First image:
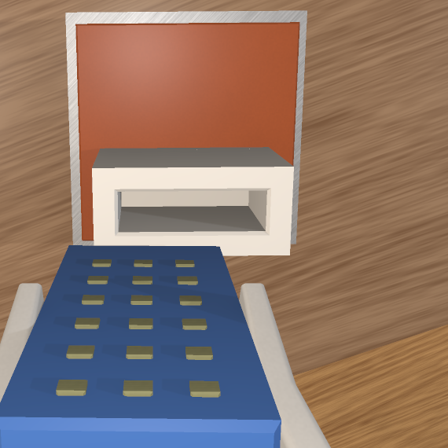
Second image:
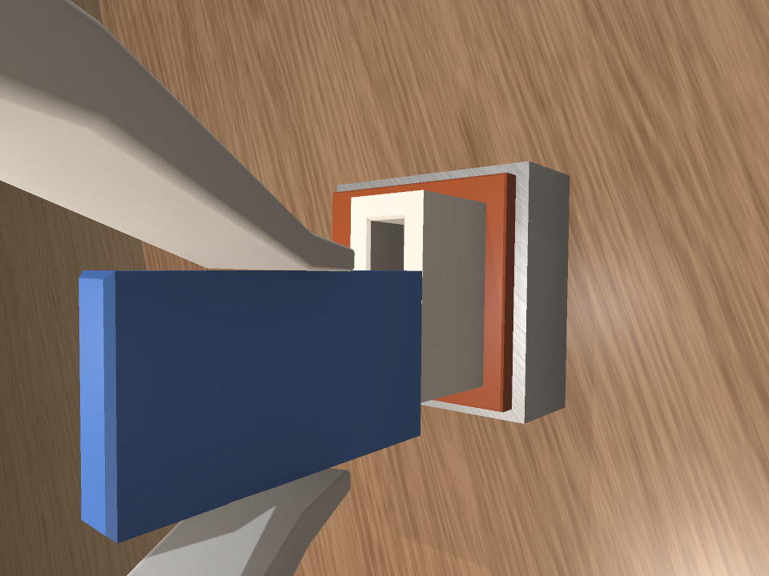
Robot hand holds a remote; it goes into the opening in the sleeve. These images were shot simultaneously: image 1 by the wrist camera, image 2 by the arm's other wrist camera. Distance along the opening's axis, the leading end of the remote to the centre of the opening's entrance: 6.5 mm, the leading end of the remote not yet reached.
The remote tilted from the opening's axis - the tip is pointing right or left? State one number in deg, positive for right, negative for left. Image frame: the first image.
1

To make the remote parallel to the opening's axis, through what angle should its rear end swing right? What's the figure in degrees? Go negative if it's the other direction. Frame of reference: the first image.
1

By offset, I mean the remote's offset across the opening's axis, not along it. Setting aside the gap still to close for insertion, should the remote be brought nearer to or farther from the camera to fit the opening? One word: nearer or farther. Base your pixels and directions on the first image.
nearer

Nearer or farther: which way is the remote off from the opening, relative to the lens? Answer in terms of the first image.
Farther

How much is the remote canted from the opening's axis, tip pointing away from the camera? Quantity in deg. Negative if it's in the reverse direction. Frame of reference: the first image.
1

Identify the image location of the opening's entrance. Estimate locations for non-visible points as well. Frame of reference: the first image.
[192, 212]

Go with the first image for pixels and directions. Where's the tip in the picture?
[144, 263]

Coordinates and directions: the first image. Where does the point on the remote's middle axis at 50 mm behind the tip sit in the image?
[141, 344]

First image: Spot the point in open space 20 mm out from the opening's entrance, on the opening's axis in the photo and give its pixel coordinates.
[198, 232]

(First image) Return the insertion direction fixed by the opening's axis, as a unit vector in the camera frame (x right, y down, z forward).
[0.00, -0.20, 0.98]

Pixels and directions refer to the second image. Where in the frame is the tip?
[407, 350]

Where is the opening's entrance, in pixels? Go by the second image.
[384, 295]

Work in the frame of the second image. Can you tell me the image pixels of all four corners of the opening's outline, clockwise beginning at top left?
[368, 220], [402, 218], [399, 373], [366, 368]

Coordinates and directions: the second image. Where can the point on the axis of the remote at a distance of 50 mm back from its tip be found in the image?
[264, 375]

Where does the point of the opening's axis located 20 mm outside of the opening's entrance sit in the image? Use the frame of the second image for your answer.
[338, 296]

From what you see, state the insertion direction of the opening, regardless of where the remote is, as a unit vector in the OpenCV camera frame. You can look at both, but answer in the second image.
[0.64, -0.01, 0.77]

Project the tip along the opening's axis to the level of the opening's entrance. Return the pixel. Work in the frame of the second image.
[420, 348]

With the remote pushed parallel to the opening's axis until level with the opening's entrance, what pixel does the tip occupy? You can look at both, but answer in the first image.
[144, 255]

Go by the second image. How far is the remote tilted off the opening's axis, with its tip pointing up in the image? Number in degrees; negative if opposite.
1
